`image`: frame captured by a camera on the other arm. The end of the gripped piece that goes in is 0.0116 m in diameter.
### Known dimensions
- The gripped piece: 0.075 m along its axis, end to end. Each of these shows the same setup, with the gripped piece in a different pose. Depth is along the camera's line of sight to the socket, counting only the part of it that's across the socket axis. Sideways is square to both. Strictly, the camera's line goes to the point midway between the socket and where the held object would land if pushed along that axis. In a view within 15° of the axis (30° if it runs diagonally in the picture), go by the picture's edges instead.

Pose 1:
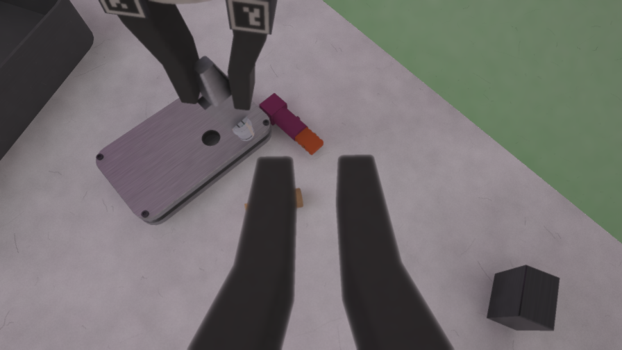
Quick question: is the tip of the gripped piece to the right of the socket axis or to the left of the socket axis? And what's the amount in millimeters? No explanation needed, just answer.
Right, 25.0 mm

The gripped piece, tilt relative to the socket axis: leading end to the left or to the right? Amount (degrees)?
Right, 10°

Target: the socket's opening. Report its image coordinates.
(211, 137)

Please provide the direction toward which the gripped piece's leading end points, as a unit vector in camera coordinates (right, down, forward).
[0.14, 0.38, 0.91]

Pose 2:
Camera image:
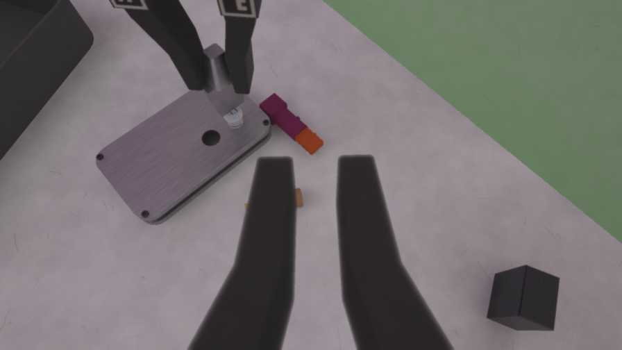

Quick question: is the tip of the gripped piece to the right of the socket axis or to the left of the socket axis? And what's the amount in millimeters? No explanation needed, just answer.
Right, 21.0 mm

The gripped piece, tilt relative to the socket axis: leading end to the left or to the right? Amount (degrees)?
0°

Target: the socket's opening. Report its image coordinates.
(211, 137)

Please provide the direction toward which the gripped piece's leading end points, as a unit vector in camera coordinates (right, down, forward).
[-0.03, 0.40, 0.92]

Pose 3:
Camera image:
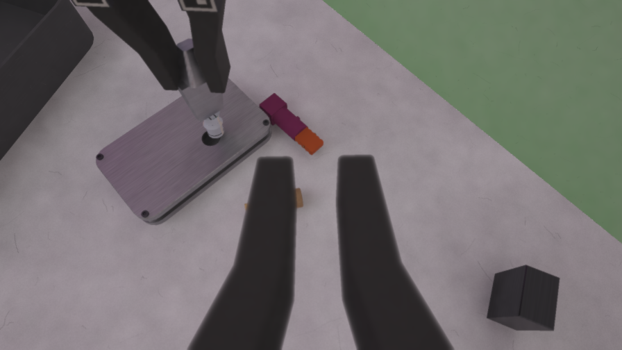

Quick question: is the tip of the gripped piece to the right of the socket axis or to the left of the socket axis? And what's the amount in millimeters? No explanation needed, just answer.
Right, 5.1 mm

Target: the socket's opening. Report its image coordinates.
(211, 137)

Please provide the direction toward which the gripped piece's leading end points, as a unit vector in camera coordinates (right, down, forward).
[0.00, 0.56, 0.83]
